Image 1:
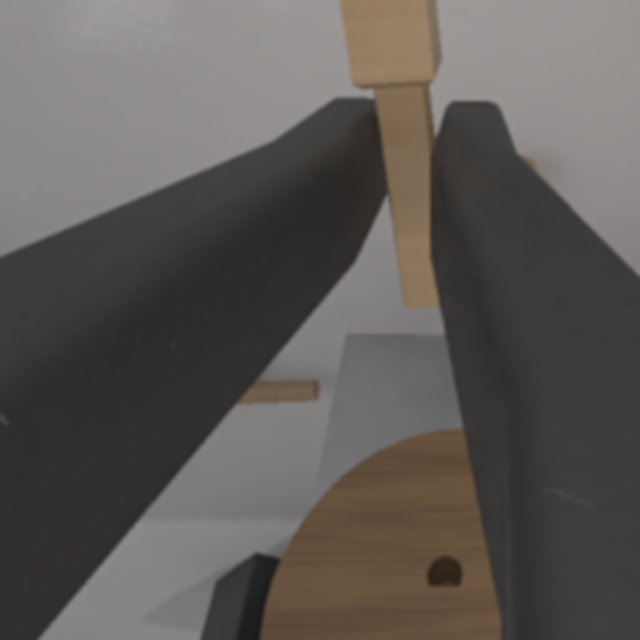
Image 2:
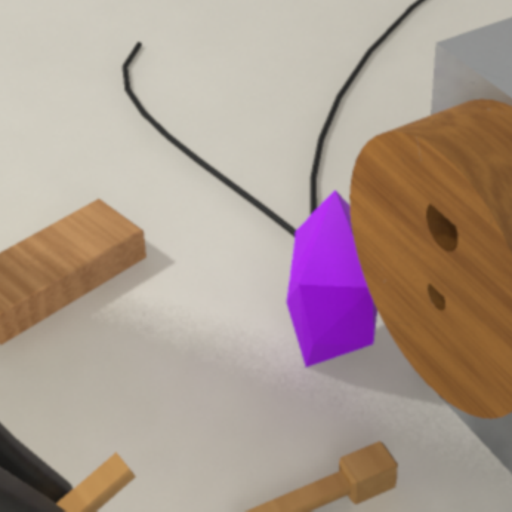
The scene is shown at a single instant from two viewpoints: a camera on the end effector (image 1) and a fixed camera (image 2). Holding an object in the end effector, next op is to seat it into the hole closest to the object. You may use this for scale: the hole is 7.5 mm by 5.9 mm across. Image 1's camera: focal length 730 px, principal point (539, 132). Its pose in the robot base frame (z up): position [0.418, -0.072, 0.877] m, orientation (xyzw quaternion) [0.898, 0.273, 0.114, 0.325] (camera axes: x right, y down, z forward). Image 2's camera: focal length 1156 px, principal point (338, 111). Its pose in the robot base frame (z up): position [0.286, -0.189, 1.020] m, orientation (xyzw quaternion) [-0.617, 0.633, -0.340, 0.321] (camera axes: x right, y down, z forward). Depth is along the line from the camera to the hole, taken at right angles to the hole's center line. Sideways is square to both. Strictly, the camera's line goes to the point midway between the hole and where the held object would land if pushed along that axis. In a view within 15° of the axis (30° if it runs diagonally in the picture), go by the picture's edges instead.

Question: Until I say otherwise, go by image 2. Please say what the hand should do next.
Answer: Swing the object's back end 16.4° toward the top of the picture and 11.9° toward the viewer, pivoting on its tip. Move the object 4.7 mm toward the top of the picture and 4.8 mm toward the viewer. Then push it straight in.
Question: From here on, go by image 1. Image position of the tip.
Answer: (428, 299)
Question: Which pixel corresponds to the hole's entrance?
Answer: (444, 574)
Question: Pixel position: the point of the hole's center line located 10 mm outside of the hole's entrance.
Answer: (443, 555)
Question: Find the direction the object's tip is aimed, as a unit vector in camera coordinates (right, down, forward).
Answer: [0.05, 0.93, 0.36]
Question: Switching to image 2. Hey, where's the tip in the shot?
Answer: (126, 464)
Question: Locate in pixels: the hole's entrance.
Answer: (436, 296)
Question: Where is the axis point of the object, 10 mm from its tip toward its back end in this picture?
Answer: (89, 496)
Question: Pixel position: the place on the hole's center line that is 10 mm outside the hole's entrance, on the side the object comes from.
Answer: (403, 311)
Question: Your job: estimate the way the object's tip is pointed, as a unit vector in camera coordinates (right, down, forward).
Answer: [0.74, -0.60, 0.31]
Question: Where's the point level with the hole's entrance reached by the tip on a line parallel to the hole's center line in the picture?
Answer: (436, 317)
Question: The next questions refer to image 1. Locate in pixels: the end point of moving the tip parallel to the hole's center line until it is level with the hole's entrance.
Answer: (444, 540)
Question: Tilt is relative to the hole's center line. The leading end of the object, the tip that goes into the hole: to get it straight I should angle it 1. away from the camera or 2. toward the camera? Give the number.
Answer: 1
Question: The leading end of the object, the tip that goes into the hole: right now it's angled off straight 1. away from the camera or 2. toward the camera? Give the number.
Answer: 2
